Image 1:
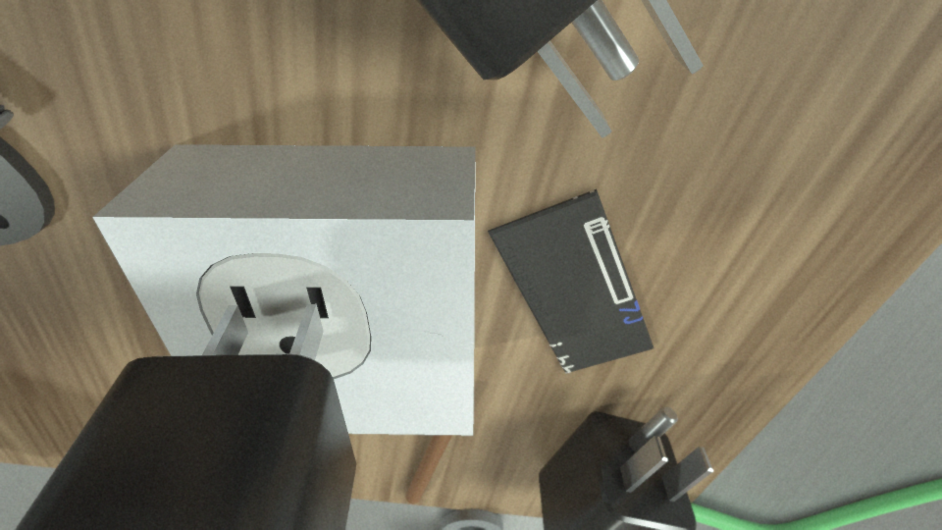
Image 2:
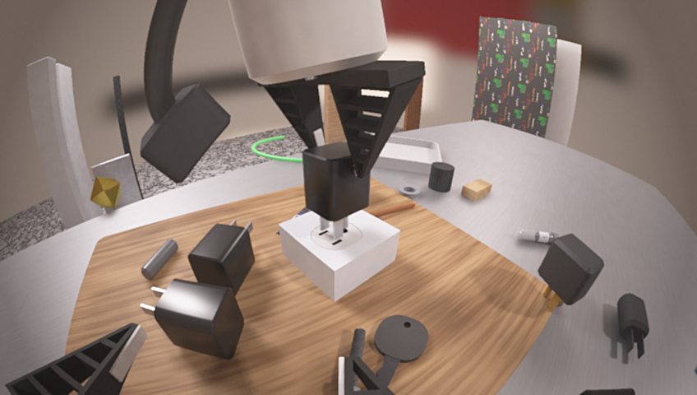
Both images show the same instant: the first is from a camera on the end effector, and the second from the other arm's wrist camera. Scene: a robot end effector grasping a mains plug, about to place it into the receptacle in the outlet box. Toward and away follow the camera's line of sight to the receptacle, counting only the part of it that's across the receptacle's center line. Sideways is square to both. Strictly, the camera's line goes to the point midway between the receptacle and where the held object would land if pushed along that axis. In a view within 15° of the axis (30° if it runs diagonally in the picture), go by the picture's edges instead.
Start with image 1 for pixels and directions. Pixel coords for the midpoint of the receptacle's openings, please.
(287, 324)
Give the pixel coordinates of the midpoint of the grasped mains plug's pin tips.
(285, 338)
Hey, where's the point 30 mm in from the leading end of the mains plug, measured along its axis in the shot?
(219, 514)
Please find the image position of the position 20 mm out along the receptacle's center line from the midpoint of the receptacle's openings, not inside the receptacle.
(244, 423)
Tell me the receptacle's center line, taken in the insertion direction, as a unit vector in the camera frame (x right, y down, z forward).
[0.02, -0.62, 0.78]
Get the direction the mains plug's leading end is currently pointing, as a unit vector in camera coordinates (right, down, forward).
[-0.02, -0.62, 0.78]
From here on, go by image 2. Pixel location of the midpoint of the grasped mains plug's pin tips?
(337, 230)
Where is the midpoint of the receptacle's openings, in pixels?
(336, 234)
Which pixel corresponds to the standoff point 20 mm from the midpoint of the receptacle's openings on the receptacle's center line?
(336, 205)
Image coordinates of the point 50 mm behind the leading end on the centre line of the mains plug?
(336, 150)
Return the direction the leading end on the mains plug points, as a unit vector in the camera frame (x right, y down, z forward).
[0.00, 0.89, 0.45]
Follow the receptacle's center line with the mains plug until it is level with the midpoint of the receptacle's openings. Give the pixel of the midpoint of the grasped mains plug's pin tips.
(337, 233)
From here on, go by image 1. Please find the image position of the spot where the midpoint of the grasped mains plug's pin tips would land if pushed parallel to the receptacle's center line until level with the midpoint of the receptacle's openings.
(289, 328)
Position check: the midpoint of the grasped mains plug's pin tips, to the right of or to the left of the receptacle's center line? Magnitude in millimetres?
Right, 0.5 mm
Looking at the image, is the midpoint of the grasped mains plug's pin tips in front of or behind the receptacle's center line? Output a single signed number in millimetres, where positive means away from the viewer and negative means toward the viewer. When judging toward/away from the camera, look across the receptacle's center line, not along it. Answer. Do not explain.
0.9
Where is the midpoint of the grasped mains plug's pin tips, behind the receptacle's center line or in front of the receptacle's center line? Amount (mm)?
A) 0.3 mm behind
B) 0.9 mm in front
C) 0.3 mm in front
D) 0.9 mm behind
D
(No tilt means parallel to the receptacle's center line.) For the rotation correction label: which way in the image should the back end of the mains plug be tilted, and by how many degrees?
Left, 2°
